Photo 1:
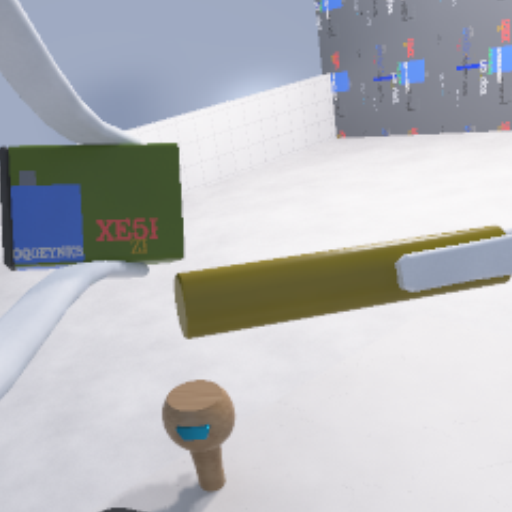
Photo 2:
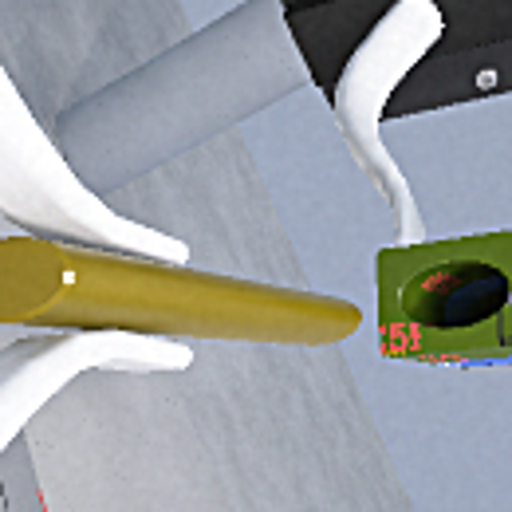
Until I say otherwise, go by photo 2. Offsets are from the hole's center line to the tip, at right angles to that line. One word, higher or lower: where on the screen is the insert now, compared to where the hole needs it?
lower

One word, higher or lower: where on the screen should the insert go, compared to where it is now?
higher

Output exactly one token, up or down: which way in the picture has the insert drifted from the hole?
down

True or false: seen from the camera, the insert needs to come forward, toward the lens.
True

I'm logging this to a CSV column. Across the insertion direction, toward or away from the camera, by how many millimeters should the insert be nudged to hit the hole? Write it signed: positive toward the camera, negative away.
20.3

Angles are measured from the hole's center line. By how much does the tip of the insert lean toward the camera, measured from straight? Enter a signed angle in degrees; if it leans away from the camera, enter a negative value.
-6°

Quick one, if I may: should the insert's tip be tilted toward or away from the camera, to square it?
Toward

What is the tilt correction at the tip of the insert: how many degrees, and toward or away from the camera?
6° toward the camera
